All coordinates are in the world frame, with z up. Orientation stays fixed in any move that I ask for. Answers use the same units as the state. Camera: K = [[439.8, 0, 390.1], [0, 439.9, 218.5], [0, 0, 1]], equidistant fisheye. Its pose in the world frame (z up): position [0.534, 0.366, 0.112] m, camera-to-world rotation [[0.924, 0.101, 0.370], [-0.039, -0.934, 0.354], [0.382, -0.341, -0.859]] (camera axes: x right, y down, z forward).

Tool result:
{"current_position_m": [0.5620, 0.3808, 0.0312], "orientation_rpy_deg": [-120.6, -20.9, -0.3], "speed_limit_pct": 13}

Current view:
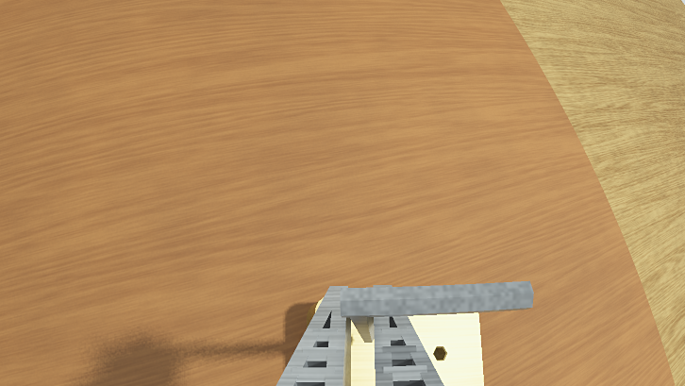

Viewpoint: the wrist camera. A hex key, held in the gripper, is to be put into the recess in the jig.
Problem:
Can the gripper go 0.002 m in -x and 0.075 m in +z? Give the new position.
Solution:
[0.5600, 0.3808, 0.1062]
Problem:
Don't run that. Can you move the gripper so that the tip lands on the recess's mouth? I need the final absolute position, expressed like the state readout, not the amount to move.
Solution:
[0.5919, 0.3750, 0.0242]
